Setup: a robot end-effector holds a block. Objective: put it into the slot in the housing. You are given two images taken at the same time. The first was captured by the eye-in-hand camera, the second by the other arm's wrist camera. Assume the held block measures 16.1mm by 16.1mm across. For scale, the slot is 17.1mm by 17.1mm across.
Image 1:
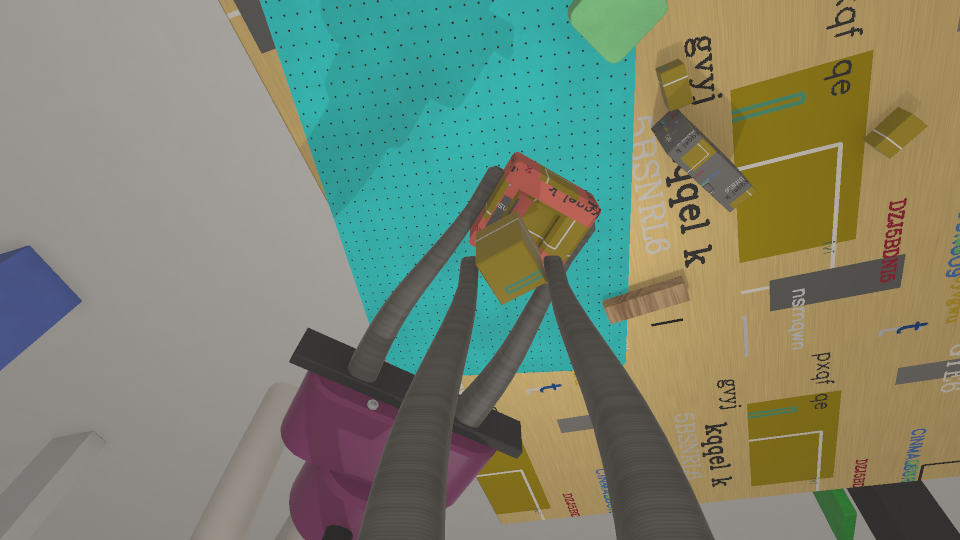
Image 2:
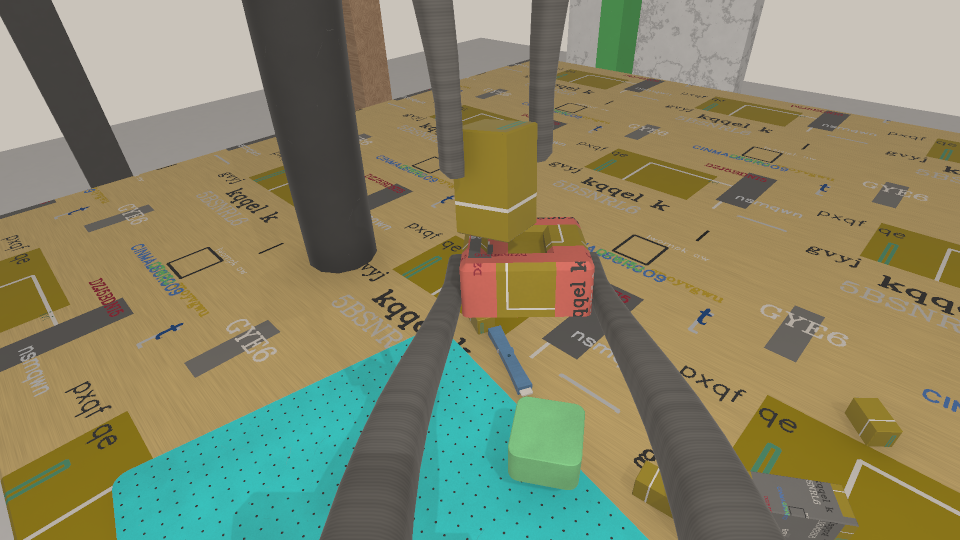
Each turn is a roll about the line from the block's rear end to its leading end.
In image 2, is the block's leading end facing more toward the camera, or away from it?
Away

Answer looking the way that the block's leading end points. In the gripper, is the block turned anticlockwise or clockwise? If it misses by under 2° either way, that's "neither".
Anticlockwise
